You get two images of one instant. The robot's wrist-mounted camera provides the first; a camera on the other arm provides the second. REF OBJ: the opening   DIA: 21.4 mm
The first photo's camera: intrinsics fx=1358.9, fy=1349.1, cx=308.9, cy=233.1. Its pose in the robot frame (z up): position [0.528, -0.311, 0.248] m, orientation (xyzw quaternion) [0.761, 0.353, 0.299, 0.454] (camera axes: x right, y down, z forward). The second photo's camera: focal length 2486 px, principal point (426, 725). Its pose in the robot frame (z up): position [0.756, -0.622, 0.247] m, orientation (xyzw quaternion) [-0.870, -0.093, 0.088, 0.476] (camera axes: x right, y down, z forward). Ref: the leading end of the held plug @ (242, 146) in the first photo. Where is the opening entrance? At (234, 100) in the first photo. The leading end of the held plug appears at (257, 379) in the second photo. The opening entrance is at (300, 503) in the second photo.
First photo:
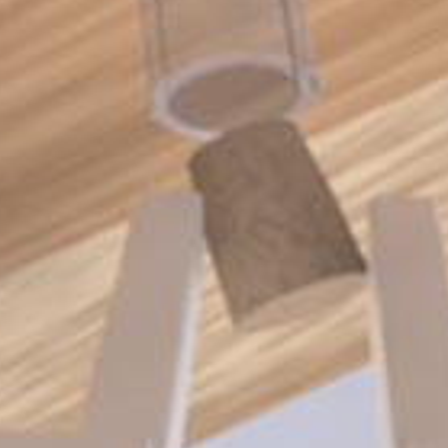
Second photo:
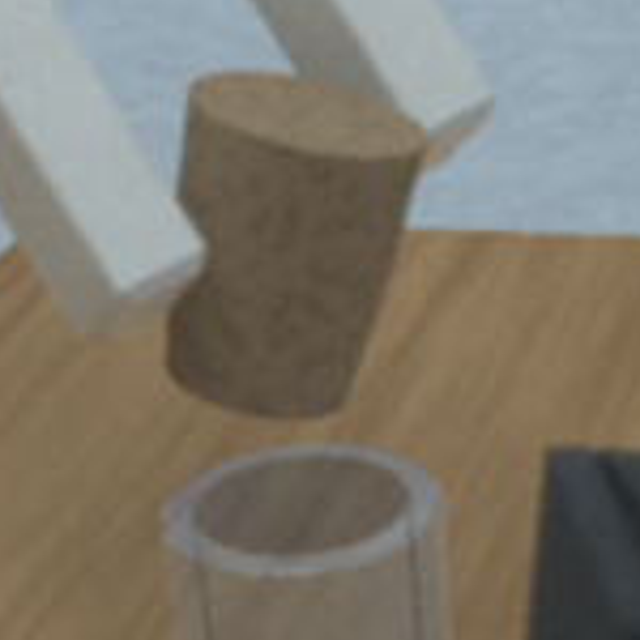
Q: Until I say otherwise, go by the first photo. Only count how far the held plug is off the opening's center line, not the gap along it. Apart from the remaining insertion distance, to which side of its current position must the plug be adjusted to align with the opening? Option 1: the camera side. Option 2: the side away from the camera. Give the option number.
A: 2

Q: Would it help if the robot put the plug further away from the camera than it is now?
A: Yes

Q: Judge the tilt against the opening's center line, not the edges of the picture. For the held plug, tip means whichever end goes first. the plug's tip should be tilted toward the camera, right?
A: no

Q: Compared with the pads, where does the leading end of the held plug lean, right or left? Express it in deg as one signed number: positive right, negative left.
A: -22

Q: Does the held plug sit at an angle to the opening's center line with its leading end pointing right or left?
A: left
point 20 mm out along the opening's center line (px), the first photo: (249, 210)
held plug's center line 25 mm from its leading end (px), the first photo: (300, 294)
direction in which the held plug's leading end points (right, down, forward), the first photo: [-0.36, -0.90, 0.24]
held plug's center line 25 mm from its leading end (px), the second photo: (305, 129)
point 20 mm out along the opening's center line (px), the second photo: (281, 311)
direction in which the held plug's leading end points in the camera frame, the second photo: [-0.21, 0.85, 0.49]
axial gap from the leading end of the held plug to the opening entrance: 11.5 mm
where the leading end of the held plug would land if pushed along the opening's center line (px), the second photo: (269, 486)
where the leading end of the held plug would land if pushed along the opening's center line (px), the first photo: (233, 82)
